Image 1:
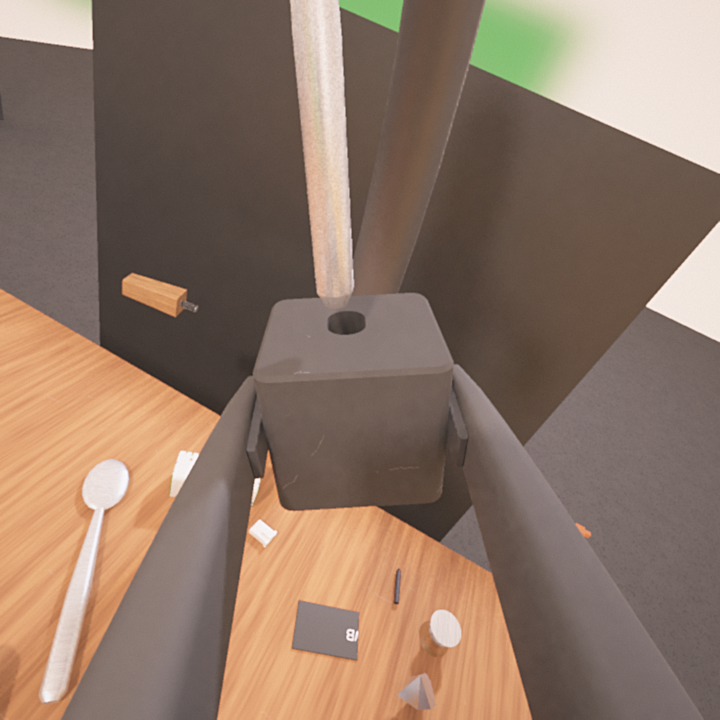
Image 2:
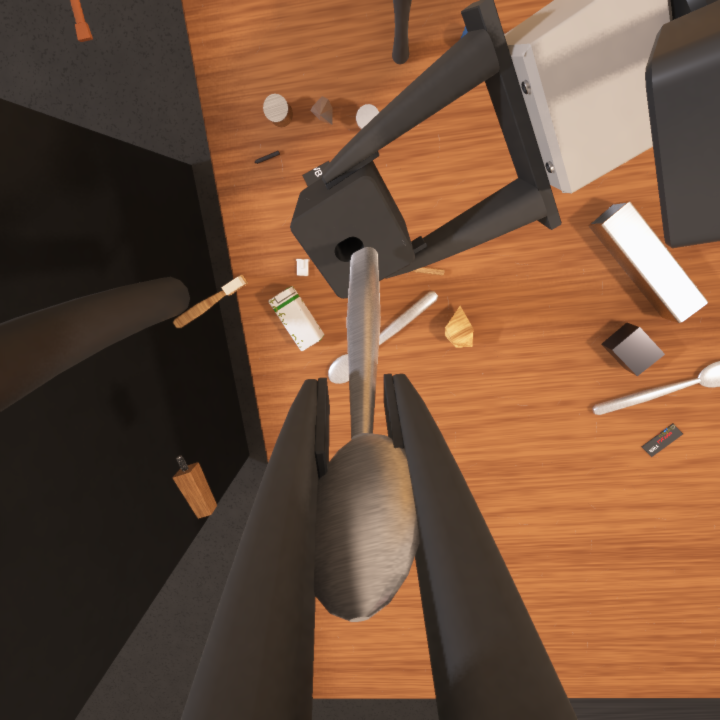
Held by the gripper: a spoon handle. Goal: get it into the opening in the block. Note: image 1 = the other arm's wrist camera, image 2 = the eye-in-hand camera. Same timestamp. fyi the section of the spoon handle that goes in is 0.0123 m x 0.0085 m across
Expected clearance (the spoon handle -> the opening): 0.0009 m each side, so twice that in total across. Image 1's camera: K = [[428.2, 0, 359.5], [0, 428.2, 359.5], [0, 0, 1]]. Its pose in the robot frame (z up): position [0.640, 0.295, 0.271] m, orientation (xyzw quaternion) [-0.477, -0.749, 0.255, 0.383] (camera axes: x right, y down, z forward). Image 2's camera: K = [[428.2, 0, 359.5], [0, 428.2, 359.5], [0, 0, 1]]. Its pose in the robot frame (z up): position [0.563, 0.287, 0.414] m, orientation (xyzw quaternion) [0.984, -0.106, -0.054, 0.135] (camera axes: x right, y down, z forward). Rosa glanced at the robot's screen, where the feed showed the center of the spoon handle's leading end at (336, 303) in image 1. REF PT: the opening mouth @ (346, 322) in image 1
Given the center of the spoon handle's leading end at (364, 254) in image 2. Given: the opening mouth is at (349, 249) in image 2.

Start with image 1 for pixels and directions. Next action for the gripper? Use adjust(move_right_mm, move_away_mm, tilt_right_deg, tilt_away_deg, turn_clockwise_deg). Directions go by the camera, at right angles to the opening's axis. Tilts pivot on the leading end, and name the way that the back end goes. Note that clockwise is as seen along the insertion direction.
adjust(2.2, 6.6, 0, -2, -3)

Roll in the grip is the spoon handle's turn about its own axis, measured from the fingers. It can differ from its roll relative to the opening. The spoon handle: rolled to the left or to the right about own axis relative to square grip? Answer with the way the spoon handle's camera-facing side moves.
Right
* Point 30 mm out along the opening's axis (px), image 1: (339, 206)
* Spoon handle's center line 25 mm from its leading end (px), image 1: (328, 194)
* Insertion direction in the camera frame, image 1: [0.04, 0.84, 0.53]
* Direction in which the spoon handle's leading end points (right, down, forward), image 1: [0.04, 0.86, 0.50]
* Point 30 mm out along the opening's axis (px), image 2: (349, 279)
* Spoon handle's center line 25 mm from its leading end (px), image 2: (364, 281)
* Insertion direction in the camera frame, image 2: [-0.02, -0.61, 0.79]
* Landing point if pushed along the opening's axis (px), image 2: (363, 246)
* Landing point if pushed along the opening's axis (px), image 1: (338, 334)
